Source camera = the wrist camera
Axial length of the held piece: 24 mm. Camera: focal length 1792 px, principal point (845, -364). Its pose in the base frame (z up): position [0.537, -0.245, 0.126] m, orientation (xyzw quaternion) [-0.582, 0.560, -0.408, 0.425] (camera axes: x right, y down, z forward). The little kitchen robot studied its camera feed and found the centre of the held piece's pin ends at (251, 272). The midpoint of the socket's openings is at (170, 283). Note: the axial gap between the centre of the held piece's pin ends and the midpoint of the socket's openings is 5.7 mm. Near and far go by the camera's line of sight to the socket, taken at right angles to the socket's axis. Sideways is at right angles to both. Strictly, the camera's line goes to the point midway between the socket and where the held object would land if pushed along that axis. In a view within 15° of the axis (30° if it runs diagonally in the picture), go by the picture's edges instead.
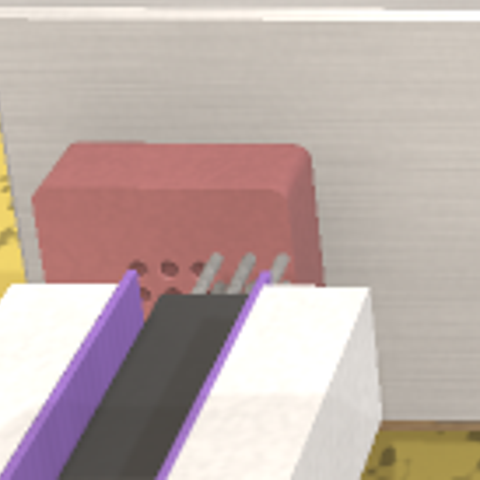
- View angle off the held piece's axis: 41°
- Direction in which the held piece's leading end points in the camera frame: [0.00, -0.31, 0.95]
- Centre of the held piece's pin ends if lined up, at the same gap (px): (143, 330)
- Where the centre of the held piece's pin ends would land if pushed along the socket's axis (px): (275, 226)
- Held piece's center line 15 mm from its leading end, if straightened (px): (179, 412)
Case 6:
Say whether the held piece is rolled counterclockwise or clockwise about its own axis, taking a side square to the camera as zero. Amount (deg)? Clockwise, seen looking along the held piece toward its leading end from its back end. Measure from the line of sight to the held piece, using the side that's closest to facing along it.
28° counterclockwise
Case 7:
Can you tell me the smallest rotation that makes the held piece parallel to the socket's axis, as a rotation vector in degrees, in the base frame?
[0, 0, -1]
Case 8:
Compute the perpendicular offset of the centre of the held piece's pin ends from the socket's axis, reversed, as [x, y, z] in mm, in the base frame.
[-0.2, 9.1, -5.5]
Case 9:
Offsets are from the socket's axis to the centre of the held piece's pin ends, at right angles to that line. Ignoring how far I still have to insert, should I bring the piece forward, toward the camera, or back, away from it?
I should bring it back.
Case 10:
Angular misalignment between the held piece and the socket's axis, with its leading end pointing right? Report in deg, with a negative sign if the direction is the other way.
-1
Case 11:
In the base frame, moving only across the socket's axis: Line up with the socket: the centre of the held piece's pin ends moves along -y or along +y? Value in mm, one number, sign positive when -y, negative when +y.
-9.1
